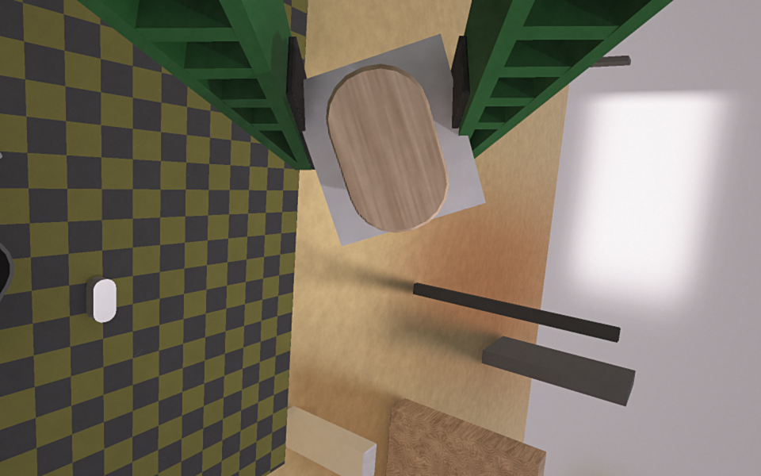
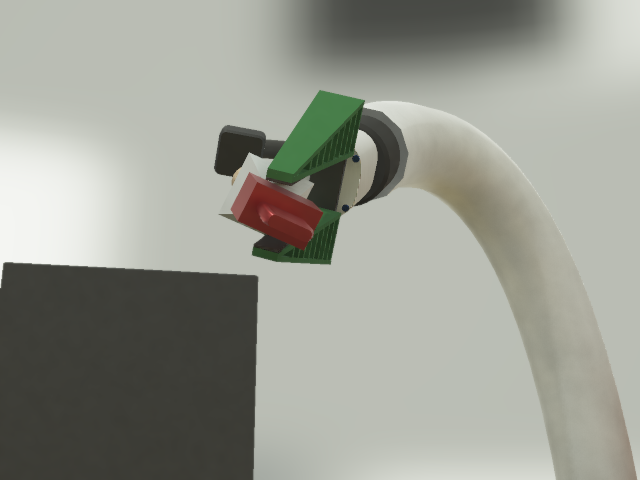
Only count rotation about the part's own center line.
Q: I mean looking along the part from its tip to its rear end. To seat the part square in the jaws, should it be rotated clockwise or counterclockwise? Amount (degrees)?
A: Counterclockwise, 17 degrees
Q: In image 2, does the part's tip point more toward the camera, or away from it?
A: Toward
